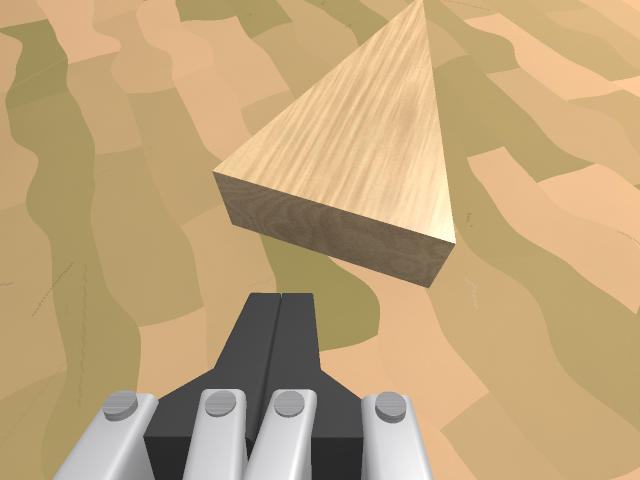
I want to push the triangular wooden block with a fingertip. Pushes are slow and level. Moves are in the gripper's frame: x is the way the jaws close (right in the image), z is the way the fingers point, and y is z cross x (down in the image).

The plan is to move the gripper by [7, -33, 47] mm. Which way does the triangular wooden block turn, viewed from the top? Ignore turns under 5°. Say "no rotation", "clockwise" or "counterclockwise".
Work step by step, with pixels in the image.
The push goes from [282, 325] to [315, 157].
In the image, it goes mostly up.
The center of mass is at [364, 144].
The push's line passes left of the center of mass.
Pushing up, left of the center of mass, turns it clockwise.
Answer: clockwise
